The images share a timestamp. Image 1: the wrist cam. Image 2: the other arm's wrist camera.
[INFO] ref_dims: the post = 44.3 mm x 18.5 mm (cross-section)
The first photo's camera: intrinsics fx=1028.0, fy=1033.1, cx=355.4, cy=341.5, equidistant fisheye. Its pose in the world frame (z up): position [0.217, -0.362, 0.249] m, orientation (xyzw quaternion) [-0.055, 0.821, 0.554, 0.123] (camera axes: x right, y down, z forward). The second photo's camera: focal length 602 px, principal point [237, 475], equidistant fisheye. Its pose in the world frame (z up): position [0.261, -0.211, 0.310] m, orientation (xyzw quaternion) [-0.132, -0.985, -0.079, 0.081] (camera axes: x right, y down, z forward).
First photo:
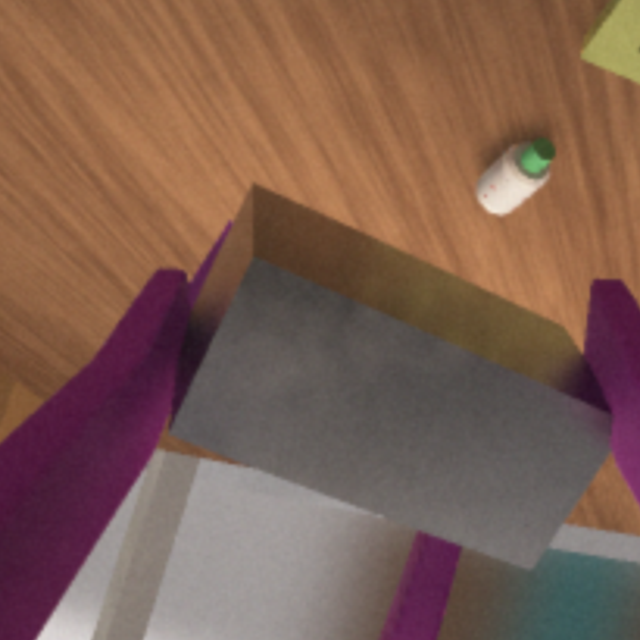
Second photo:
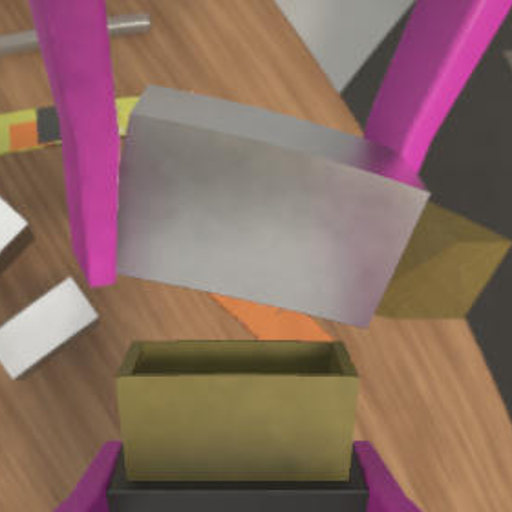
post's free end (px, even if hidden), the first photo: [354, 358]
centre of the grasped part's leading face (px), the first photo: [376, 327]
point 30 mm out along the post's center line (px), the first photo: [352, 379]
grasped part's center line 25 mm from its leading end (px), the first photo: [401, 412]
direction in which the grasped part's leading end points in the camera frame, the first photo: [-0.10, -0.41, 0.91]
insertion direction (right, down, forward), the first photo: [0.01, -0.07, 1.00]
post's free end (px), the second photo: [237, 356]
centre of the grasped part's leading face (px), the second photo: [238, 268]
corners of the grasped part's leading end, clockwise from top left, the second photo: [122, 219], [348, 270], [365, 330], [102, 272]
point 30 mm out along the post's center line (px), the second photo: [237, 201]
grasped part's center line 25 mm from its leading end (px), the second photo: [275, 151]
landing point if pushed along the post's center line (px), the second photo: [238, 344]
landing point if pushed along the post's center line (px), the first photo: [375, 321]

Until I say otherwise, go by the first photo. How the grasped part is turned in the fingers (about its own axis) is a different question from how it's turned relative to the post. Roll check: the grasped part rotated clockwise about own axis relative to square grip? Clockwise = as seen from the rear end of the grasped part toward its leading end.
yes

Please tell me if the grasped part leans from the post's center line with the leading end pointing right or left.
left

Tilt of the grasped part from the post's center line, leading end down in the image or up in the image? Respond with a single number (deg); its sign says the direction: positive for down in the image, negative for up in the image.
-20

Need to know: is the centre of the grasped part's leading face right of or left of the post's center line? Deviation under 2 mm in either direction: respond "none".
right

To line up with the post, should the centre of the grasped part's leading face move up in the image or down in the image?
down

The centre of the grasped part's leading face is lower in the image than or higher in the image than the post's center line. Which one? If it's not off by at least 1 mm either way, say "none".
higher

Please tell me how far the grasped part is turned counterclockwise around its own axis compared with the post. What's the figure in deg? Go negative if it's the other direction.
+2

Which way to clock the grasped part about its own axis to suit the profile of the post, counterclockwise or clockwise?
clockwise

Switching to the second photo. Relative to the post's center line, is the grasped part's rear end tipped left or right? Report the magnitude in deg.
right, 15°
